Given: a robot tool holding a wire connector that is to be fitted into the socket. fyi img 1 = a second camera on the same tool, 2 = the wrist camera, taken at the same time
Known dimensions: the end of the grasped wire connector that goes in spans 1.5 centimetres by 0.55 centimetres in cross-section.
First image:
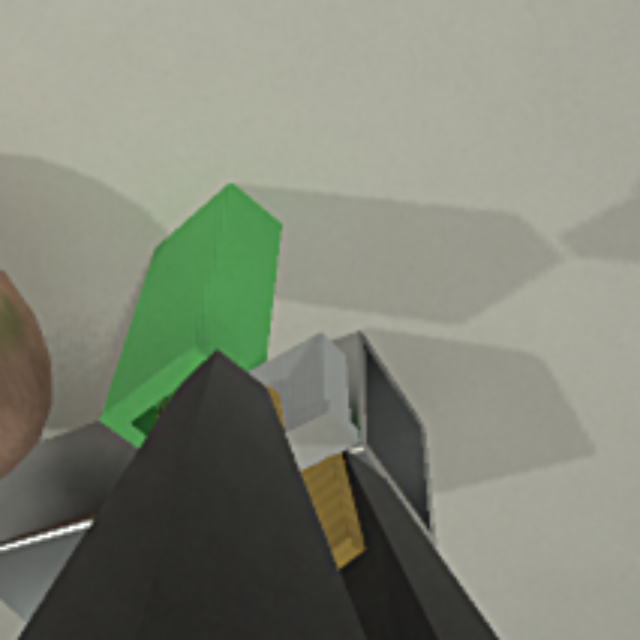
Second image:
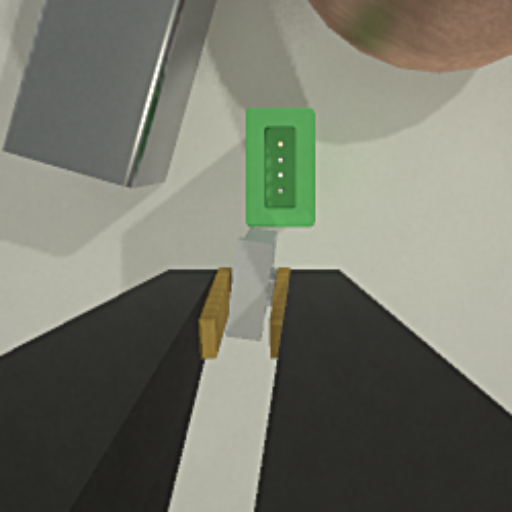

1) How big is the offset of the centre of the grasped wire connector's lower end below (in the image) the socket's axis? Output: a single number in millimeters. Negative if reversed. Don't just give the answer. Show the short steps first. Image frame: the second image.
Leading end at [259, 267], socket at [280, 167]
Gap along the axis ≈ 0.6 mm
Pushed straight in, it lands at [259, 266]
Its miss has a component of 98.8 px toward the bottom of the picture
Scale that way ≈ 5.2 px/mm
Offset = 98.8 / 5.2 = 19.0 mm
Final answer: +19.0
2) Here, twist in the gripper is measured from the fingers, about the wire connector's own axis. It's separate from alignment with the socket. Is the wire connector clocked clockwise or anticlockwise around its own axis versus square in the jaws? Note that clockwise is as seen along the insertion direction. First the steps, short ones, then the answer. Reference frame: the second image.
Across its leading end, its midline runs from [244, 265] to [273, 269]
Square in the fingers, that would run from [244, 267] to [273, 267]
So it's rolled about 8° clockwise
Final answer: Clockwise
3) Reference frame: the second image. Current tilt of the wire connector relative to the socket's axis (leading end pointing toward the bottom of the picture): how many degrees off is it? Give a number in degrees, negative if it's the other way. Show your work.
Leading end at [259, 267]
10 mm back along its center line: [253, 281]
If it were straight, that would be at [253, 278]
The difference has a component of 3.3 px toward the bottom of the picture
At about 5.7 px/mm, that's 3.3 / 5.7 = 0.6 mm
Its tail end leans asin(0.6 / 10) = 3° that way, so its leading end points toward the top of the picture
Final answer: -3
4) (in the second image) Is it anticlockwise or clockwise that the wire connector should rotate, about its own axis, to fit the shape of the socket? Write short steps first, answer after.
Across its leading end, its midline runs from [244, 265] to [273, 269]
Matched to the socket, that would run from [244, 267] to [273, 267]
So it's rolled about 8° clockwise
Final answer: Anticlockwise
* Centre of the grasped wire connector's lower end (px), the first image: [289, 367]
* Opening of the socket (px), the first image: [177, 411]
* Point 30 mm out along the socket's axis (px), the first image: [134, 602]
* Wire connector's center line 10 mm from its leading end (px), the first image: [288, 422]
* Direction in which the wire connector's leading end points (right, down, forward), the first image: [0.14, -0.50, 0.86]
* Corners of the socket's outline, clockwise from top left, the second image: [263, 126], [296, 126], [296, 208], [263, 208]
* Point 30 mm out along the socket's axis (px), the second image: [266, 173]
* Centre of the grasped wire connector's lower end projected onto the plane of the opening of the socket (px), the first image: [289, 364]
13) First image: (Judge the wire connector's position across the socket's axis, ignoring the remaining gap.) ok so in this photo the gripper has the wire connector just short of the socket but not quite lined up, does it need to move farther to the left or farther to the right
farther to the left
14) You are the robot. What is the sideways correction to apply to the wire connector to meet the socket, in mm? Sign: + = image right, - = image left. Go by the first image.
-14.4 mm
